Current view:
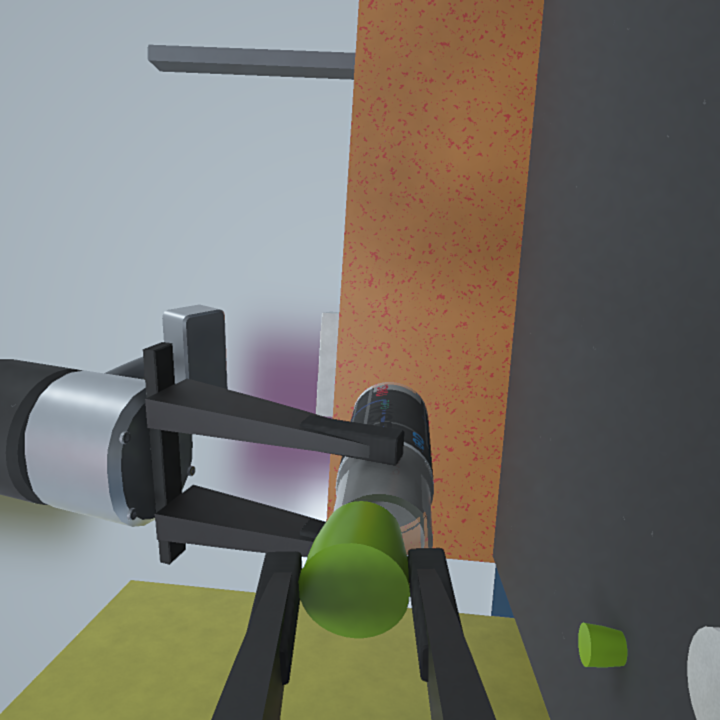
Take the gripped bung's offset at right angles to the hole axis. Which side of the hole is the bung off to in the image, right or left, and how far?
Left, 5.8 mm

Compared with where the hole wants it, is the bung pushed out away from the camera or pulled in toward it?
Pulled in

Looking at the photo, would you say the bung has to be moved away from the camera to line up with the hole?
Yes
